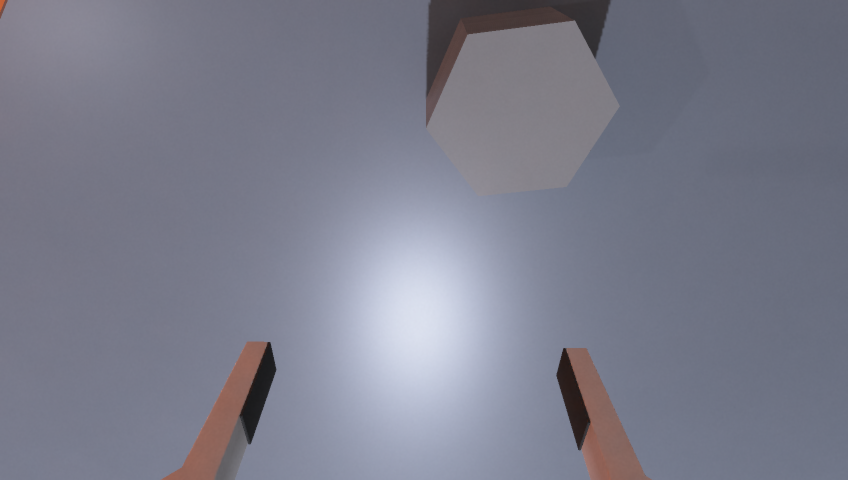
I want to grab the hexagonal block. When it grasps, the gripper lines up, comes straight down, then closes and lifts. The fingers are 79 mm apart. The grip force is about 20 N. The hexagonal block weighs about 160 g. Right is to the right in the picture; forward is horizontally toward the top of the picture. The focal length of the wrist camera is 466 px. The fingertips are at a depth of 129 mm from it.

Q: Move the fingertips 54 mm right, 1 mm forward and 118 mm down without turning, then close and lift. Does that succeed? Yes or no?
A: No

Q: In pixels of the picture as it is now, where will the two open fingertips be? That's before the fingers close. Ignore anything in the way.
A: [450, 172] and [612, 176]
